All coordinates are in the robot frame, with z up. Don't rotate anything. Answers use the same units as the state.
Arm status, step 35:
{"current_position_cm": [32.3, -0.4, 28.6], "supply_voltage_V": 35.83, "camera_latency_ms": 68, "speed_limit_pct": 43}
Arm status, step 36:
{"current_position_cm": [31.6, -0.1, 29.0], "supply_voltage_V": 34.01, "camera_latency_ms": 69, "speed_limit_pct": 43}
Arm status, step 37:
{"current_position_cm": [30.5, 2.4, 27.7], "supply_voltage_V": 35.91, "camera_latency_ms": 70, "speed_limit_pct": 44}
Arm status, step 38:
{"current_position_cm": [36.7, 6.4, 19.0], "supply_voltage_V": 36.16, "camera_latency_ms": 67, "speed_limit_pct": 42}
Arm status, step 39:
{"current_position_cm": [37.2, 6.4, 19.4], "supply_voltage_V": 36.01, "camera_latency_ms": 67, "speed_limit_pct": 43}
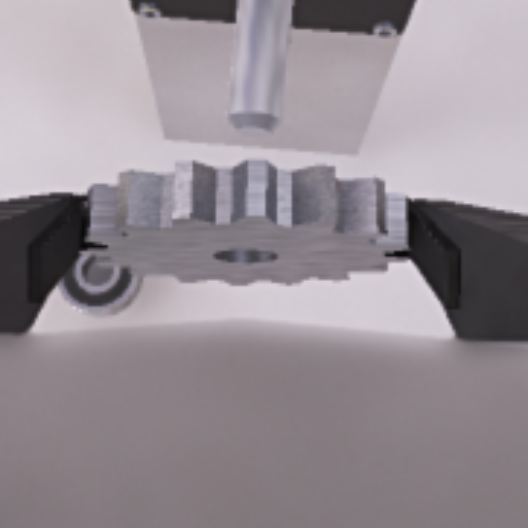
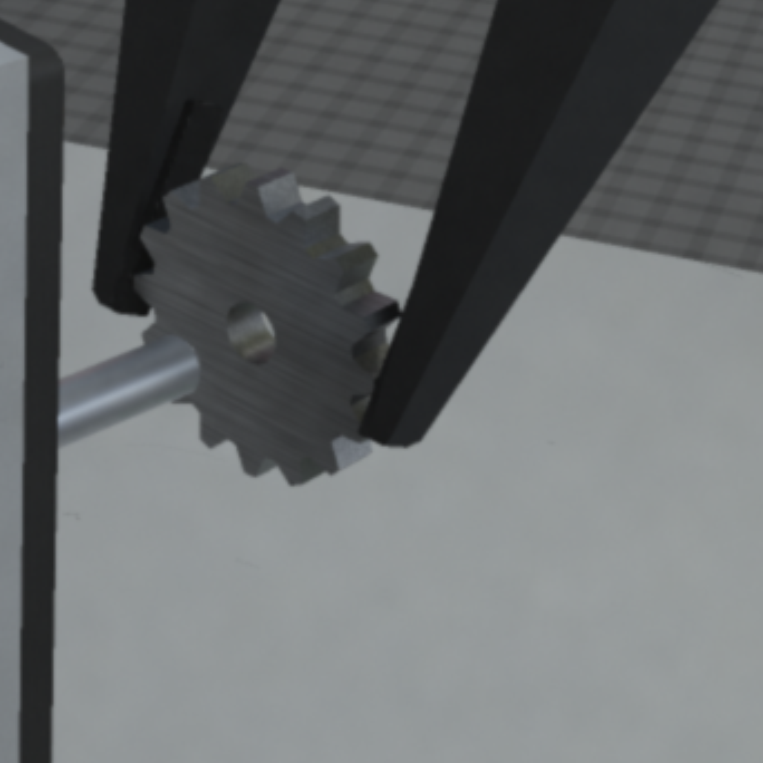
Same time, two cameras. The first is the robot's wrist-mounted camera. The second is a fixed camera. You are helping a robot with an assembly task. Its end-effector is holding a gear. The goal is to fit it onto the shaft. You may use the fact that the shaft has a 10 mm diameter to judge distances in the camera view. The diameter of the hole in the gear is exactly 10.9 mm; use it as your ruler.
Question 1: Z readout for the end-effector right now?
19.4

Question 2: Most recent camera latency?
67 ms

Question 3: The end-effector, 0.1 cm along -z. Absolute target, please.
[37.2, 6.4, 19.3]
